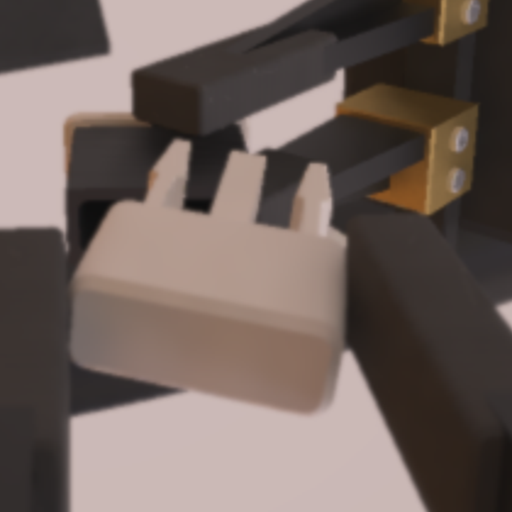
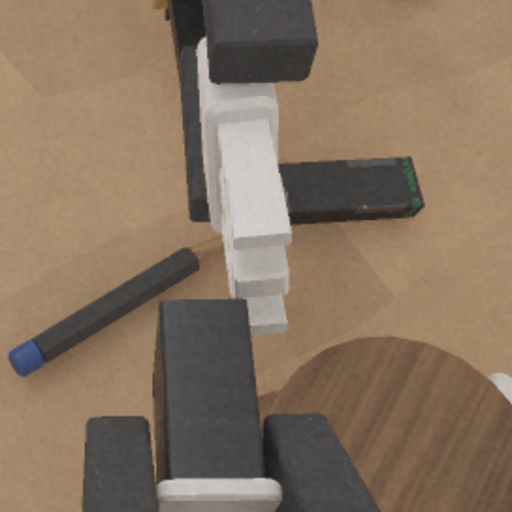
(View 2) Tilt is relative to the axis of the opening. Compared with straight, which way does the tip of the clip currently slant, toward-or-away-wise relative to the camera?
Toward the camera

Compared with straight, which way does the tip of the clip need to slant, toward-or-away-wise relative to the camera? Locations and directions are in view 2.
Away from the camera

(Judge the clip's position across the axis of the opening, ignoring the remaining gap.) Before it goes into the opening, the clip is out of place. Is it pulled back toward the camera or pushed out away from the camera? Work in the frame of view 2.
Pulled back

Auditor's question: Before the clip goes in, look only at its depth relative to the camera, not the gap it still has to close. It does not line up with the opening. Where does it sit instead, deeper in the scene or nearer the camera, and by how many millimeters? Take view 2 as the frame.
Nearer the camera, 9 mm

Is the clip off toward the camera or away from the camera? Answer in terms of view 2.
toward the camera

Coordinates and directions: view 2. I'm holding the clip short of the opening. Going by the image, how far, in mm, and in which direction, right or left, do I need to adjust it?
9 mm, left

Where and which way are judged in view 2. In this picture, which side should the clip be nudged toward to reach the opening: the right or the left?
It should be nudged toward the left.
